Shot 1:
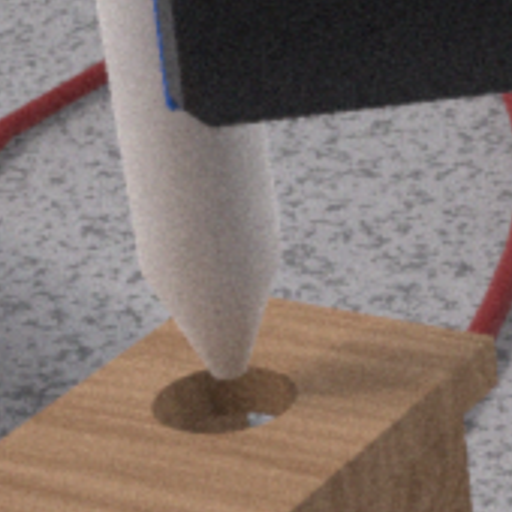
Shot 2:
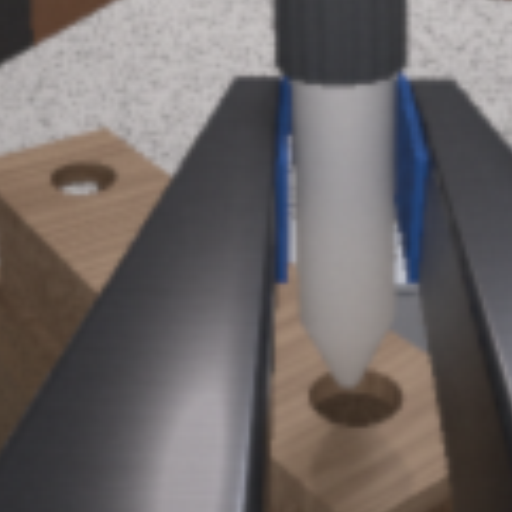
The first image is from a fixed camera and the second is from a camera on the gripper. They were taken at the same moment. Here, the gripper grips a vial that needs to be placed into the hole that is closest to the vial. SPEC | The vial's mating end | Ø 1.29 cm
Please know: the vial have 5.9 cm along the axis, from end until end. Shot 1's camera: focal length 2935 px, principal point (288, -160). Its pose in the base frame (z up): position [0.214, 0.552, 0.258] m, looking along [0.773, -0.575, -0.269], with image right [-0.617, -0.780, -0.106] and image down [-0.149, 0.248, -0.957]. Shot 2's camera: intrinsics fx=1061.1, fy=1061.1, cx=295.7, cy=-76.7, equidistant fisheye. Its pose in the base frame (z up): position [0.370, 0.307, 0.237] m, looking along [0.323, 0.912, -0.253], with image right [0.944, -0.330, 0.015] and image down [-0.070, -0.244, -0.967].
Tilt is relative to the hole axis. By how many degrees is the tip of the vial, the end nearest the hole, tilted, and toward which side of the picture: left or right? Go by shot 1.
2° to the right

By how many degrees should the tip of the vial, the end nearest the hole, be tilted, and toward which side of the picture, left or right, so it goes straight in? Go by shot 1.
2° to the left

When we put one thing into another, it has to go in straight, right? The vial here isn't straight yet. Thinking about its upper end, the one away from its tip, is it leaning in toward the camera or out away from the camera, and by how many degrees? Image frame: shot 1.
In toward the camera, 3 degrees.

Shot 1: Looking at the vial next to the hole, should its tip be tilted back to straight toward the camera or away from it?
Its tip should be tilted back toward the camera.
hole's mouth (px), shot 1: (224, 399)
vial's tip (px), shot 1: (229, 370)
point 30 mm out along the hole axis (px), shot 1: (186, 92)
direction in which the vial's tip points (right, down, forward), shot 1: [0.13, 0.94, 0.33]
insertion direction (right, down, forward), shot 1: [0.11, 0.96, 0.27]
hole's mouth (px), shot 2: (355, 396)
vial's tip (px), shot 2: (348, 381)
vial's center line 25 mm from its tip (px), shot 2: (345, 228)
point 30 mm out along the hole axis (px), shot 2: (365, 219)
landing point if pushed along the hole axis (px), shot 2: (347, 398)
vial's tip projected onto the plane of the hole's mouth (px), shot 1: (233, 403)

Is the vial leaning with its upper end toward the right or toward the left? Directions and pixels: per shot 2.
Its upper end is leaning toward the left.

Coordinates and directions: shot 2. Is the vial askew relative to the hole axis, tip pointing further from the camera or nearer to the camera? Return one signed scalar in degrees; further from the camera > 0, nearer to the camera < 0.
-2

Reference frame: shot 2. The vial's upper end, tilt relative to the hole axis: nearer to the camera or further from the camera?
further
